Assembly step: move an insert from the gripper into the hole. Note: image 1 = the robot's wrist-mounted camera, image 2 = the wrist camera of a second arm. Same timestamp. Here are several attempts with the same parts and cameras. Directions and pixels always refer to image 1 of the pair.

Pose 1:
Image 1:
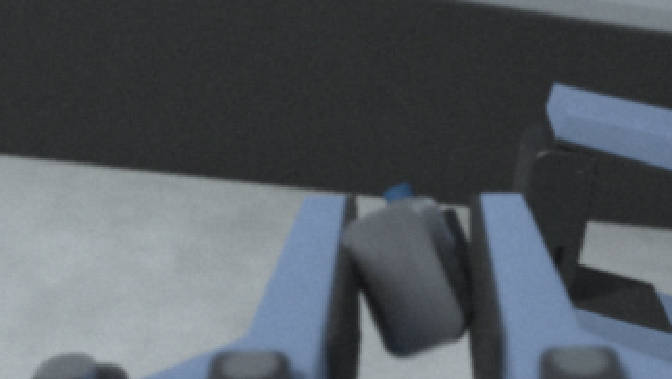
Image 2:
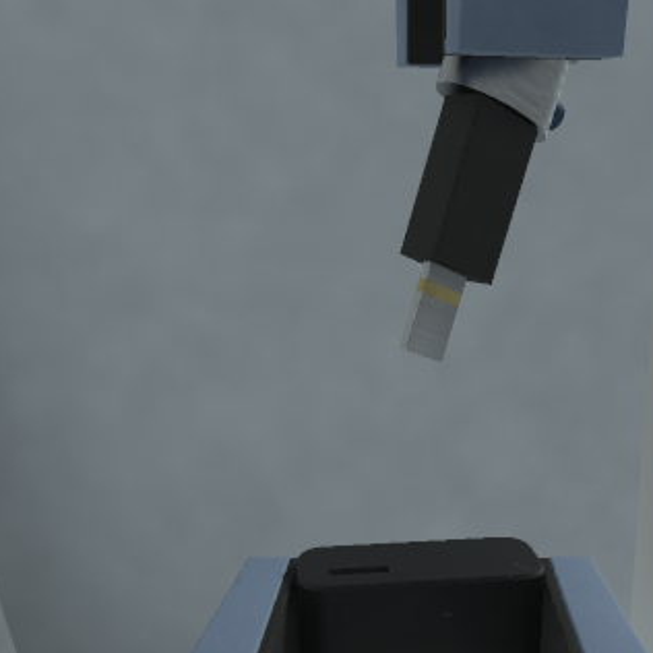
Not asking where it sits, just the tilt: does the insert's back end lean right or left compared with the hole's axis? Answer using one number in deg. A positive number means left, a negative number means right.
4

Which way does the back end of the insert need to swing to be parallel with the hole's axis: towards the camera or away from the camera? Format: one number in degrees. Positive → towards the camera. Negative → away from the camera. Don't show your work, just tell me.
-21

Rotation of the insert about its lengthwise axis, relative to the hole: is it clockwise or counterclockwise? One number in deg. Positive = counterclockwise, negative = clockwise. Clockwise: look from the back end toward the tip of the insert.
31

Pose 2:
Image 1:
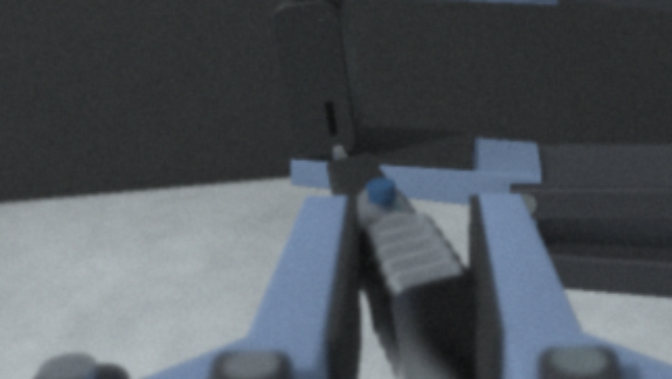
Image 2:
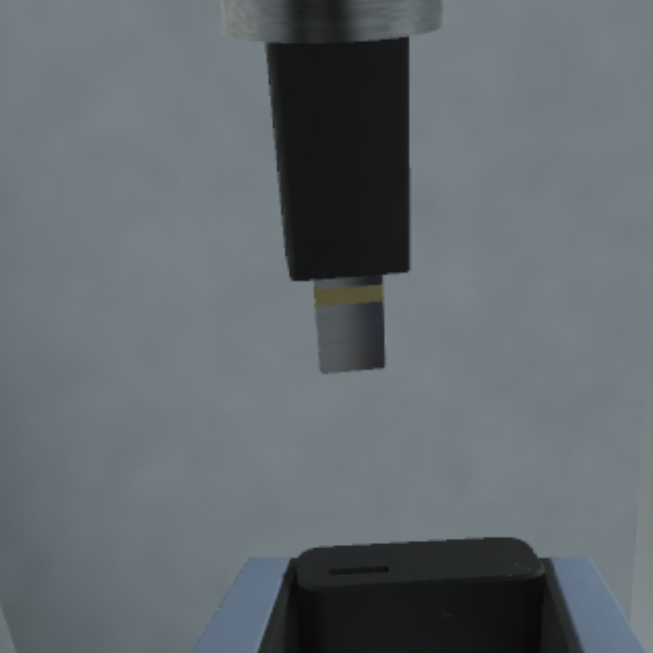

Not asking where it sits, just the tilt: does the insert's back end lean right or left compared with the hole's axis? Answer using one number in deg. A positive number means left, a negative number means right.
-16

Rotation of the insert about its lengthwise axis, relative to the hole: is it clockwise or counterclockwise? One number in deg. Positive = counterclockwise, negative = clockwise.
2

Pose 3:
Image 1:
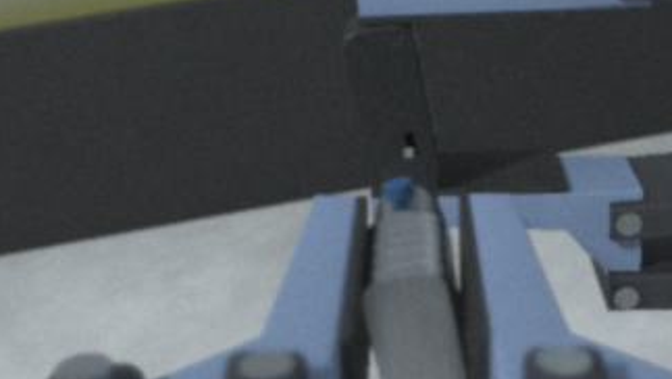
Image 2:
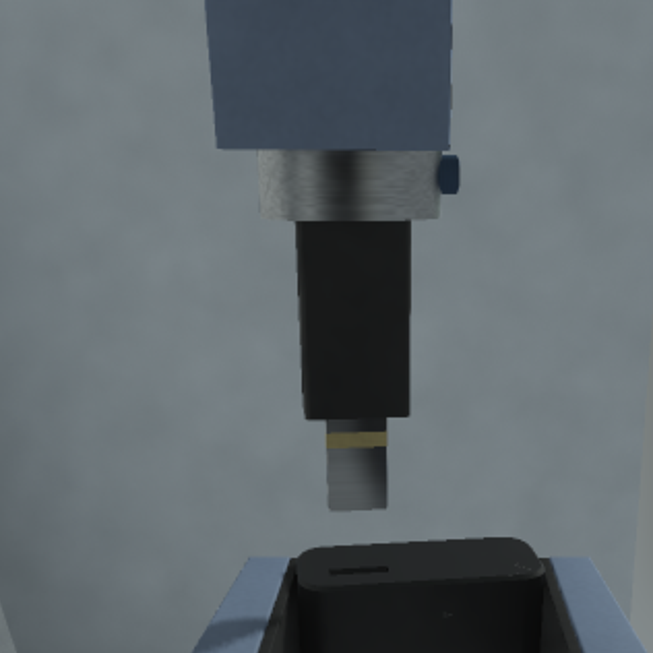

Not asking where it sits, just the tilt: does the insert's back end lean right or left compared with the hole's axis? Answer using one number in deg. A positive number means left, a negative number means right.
0

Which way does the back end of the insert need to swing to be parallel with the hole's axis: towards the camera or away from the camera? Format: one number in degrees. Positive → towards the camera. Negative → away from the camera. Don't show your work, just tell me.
0

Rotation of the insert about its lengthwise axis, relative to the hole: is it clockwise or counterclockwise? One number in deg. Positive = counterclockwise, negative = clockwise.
0

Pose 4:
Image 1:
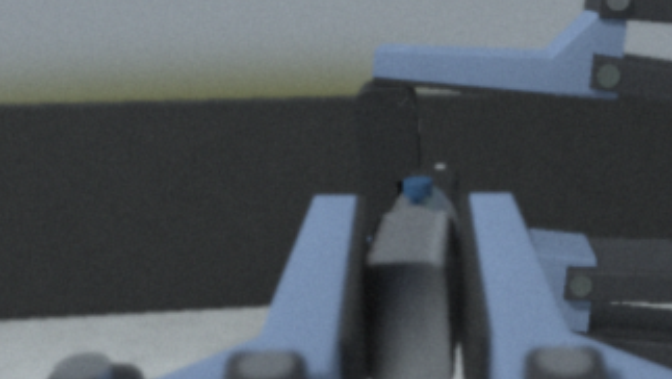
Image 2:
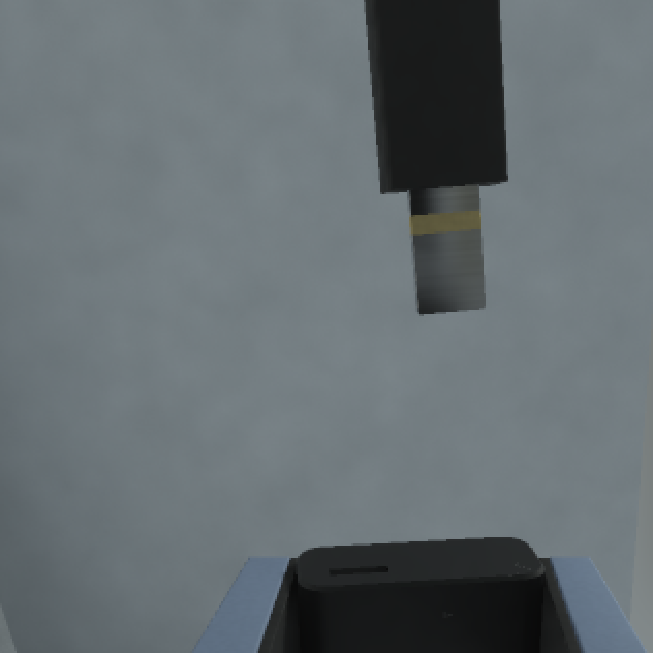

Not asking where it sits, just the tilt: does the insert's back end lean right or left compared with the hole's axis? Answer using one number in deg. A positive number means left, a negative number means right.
5

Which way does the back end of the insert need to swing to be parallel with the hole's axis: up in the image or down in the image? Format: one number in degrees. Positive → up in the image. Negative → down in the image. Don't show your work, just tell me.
4

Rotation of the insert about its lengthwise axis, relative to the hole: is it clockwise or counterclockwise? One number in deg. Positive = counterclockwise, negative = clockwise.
0

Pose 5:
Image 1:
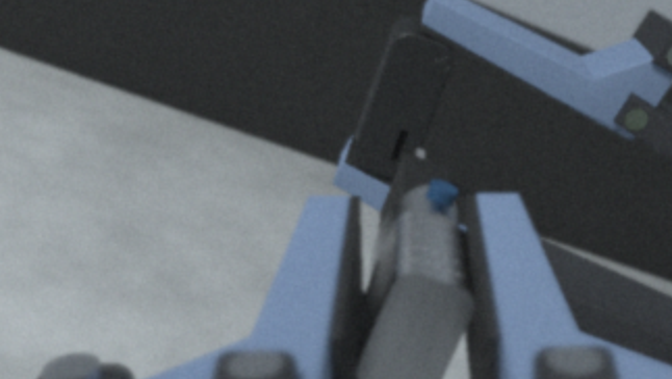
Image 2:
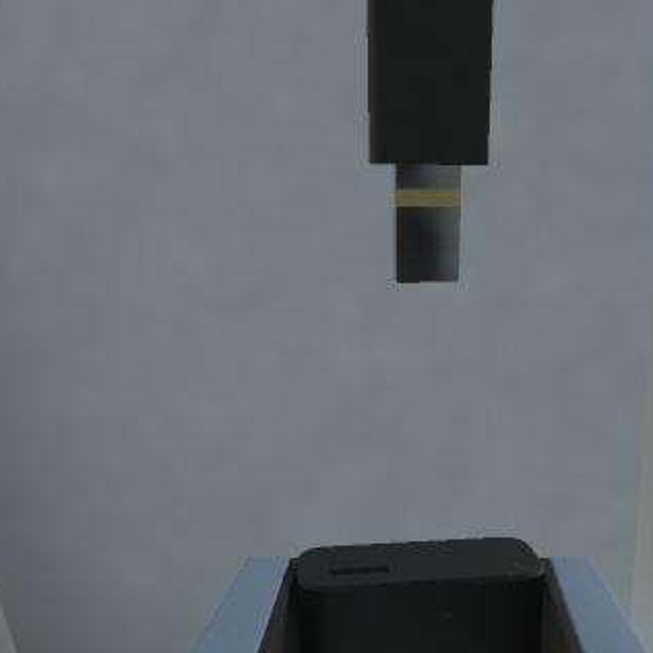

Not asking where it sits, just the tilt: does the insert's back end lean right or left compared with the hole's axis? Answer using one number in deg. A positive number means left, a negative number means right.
0

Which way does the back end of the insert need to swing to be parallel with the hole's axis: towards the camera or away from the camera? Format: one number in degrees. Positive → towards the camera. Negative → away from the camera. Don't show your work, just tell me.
0

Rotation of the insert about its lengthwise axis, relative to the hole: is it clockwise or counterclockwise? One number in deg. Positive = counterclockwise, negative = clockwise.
-1
